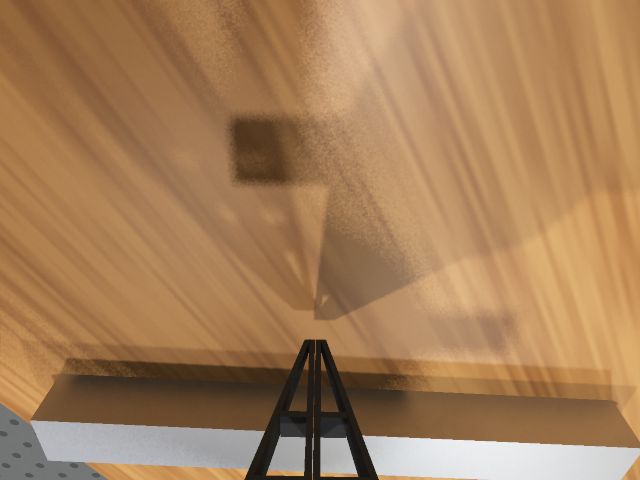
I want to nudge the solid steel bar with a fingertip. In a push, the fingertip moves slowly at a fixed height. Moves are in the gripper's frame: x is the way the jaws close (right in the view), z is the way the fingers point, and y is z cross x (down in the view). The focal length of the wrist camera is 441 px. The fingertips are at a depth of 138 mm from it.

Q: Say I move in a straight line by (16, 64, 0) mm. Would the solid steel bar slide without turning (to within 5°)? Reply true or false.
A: true

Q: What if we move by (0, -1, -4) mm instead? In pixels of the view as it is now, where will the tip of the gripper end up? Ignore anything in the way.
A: (315, 349)

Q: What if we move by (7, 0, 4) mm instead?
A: (337, 336)
